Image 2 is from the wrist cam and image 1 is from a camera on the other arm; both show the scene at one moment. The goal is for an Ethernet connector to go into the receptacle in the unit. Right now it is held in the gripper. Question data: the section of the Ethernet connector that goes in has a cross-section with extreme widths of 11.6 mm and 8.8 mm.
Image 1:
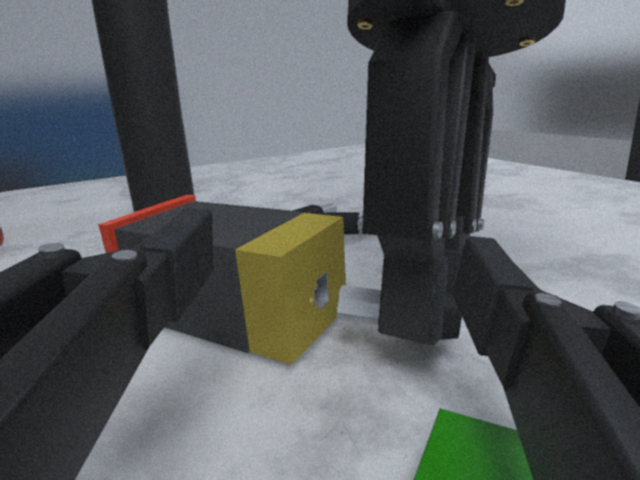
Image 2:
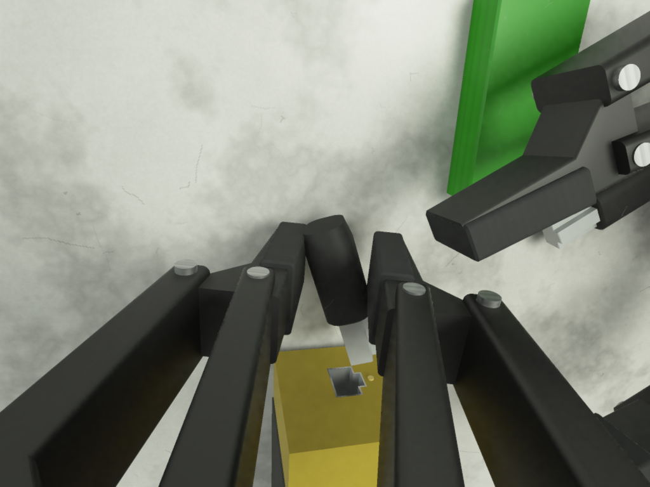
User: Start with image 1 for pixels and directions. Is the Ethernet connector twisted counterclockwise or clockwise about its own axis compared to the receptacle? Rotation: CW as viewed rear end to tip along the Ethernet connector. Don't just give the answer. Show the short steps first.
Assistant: Across its tip, its midline runs from (338, 317) to (341, 286)
Matched to the receptacle, that would run from (338, 315) to (340, 288)
So it's rolled about 16° clockwise
Answer: clockwise

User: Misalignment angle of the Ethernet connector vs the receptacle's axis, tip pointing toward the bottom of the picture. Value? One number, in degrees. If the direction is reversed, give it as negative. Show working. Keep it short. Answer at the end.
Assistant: Tip at (339, 302)
30 mm back along its center line: (422, 313)
If it were straight, that would be at (419, 318)
The difference has a component of 5.9 px toward the top of the picture
At about 2.9 px/mm, that's 5.9 / 2.9 = 2.0 mm
Its rear end leans asin(2.0 / 30) = 4° that way, so its tip points toward the bottom of the picture
Answer: 4

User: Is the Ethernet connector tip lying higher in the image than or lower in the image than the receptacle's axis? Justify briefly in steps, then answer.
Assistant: Tip at (339, 302), receptacle at (322, 290)
Gap along the axis ≈ 10.1 mm
Pushed straight in, it lands at (316, 297)
Its miss has a component of 7.4 px toward the bottom of the picture
Scale that way ≈ 2.6 px/mm
Offset = 7.4 / 2.6 = 2.8 mm
Answer: lower

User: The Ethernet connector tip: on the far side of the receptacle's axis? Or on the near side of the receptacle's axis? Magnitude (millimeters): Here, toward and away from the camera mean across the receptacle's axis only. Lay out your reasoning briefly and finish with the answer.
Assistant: Image 1: tip at (339, 302), receptacle at (322, 290)
Image 2: tip at (361, 352), receptacle at (344, 381)
Let g be the gap along the axis, d the offset away from image 1's camera, and s the offset downward in image 1
s ≈ 2.9 mm
In image 1 it looks 7.1 mm out along the axis: 0.89 g + 0.46 d = 7.1
In image 2 it looks 4.7 mm across the axis (right is positive): -0.97 d + 0.23 s = 4.7
Solving: g = 10.1 mm, d = -4.2 mm
Answer: near side, 4.2 mm

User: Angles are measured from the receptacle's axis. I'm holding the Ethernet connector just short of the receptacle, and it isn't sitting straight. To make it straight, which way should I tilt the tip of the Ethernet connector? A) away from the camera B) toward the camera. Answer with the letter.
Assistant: A
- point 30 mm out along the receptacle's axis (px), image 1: (395, 305)
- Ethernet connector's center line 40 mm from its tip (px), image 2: (326, 233)
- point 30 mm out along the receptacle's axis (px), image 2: (351, 297)
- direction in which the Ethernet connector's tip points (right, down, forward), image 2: [0.28, 0.91, 0.32]
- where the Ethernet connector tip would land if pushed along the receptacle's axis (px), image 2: (359, 378)
